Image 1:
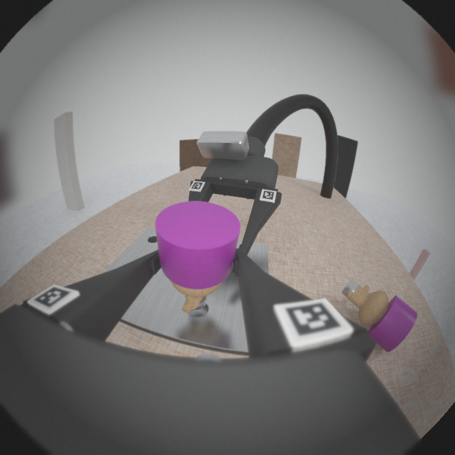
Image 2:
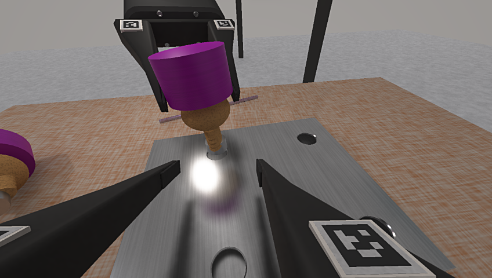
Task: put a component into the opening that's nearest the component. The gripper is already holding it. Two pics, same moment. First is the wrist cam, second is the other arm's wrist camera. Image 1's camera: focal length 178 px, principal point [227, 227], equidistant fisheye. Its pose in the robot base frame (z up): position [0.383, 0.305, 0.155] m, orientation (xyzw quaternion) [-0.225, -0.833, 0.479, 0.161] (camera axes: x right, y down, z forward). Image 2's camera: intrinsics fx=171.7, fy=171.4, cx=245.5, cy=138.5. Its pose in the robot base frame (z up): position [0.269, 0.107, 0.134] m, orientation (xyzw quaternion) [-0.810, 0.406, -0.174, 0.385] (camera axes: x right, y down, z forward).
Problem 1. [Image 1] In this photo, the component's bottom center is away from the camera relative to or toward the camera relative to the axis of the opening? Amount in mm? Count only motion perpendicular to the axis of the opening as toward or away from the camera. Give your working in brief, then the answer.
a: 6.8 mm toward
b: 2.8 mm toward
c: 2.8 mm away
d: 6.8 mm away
Image 1: bottom at [195, 301], opening at [197, 307]
Image 2: bottom at [217, 148], opening at [216, 152]
Let g be the gap along the axis, d the offset away from image 1's camera, and s the offset to the right in image 1
s ≈ -0.7 mm
In image 1 it looks 6.2 mm out along the axis: 0.57 g + 0.82 d = 6.2
In image 2 it looks 3.3 mm out along the axis: 0.73 g - 0.65 d - 0.21 s = 3.3
Solving: g = 6.8 mm, d = 2.8 mm
Answer: c
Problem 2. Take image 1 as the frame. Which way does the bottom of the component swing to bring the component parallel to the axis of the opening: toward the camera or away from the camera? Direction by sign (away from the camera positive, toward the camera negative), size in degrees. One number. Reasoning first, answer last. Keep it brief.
Bottom at [195, 301]
50 mm back along its center line: [196, 265]
If it were straight, that would be at [191, 261]
The difference has a component of 4.6 px toward the camera
At about 0.88 px/mm, that's 4.6 / 0.88 = 5.2 mm
Its rear end leans asin(5.2 / 50) = 6° that way, so its bottom points away from the camera
Answer: -6
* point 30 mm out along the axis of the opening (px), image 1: [195, 287]
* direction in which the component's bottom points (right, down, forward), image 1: [-0.13, 0.82, 0.56]
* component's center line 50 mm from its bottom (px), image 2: [203, 102]
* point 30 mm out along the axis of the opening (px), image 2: [212, 129]
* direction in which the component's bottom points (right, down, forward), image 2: [0.14, 0.79, 0.59]
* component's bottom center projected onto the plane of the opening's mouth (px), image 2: [218, 153]
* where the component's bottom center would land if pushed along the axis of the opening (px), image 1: [196, 305]
